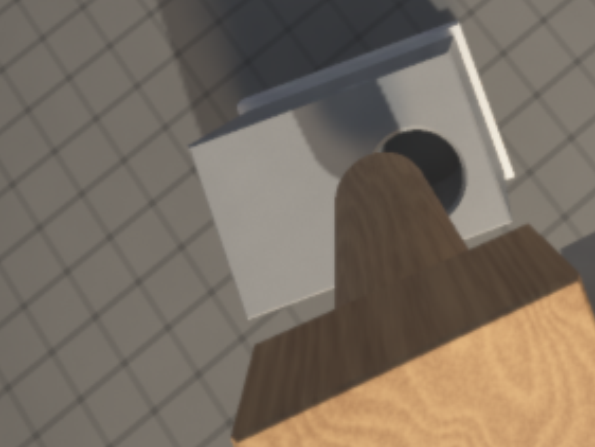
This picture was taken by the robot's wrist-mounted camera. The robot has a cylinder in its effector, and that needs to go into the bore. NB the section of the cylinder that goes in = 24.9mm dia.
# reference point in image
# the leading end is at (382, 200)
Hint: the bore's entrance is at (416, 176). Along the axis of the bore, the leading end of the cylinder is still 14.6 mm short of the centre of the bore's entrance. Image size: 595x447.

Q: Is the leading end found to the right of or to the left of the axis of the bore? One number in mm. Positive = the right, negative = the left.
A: -6.8

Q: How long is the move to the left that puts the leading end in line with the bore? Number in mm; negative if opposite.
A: -6.8

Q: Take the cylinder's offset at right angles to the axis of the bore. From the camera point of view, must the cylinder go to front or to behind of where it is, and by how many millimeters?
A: To front, 4.3 mm

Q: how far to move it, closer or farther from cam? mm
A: closer, 4.3 mm

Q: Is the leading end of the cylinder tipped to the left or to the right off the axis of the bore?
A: Left

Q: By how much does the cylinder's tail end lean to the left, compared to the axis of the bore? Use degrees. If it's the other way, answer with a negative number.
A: -10

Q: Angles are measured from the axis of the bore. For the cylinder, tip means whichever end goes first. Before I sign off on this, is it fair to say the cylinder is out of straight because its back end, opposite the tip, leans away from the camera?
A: No

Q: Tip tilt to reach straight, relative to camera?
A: 8° toward the camera.

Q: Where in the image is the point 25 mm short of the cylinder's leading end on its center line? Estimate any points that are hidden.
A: (390, 228)

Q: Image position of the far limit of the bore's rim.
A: (401, 221)

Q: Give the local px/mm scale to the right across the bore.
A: 3.5

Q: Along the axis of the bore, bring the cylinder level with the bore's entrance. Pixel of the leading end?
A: (389, 183)

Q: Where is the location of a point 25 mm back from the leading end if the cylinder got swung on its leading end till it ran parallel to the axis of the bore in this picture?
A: (366, 238)

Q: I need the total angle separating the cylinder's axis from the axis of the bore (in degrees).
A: 13°
